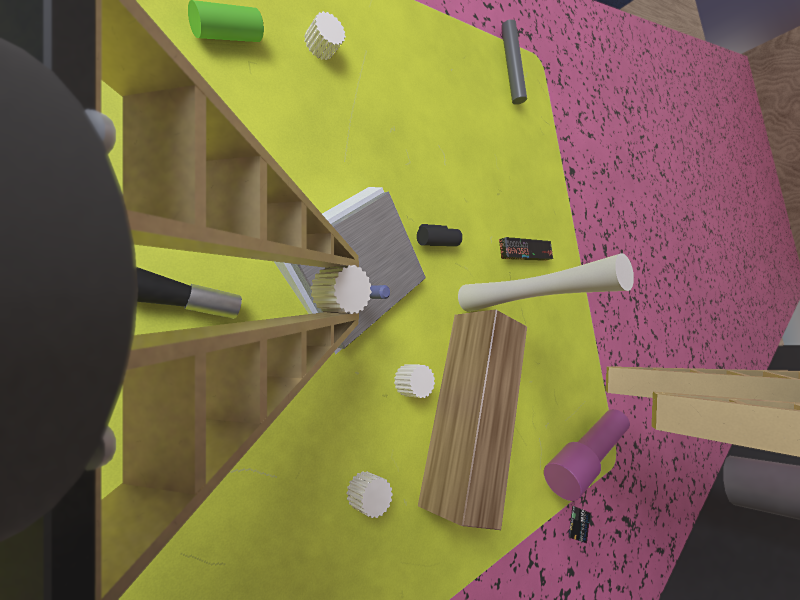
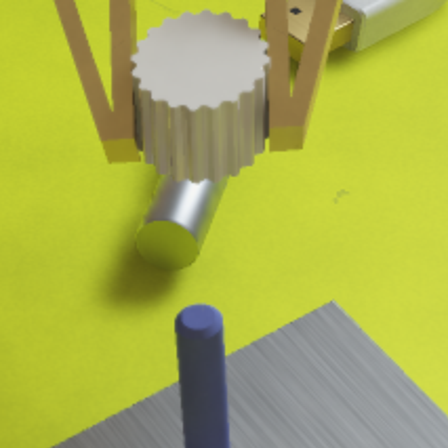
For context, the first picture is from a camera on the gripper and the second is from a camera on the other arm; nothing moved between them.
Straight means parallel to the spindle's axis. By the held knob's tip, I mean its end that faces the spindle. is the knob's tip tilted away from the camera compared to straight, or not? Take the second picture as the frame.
yes
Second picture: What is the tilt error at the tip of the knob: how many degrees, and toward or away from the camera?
4.5° away from the camera
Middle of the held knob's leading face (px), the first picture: (329, 290)
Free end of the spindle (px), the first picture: (386, 292)
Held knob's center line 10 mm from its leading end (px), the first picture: (346, 289)
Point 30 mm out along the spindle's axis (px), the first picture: (435, 292)
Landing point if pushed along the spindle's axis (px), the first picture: (326, 290)
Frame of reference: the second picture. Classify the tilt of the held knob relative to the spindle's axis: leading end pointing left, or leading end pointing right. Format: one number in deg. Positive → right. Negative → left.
-0.9
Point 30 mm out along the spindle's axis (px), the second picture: (186, 142)
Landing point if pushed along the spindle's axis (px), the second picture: (203, 148)
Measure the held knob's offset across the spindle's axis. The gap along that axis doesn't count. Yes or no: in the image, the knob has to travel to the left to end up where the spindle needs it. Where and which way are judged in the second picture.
Yes
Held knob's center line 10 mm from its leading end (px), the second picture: (200, 82)
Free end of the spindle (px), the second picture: (198, 316)
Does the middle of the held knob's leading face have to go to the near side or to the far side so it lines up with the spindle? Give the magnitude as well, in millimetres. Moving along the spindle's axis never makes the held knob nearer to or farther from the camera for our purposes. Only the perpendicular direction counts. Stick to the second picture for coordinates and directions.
Near side, 30.9 mm
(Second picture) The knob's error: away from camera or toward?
Away from the camera.
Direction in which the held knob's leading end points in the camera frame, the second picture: [0.17, 0.51, 0.84]
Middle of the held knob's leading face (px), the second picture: (202, 134)
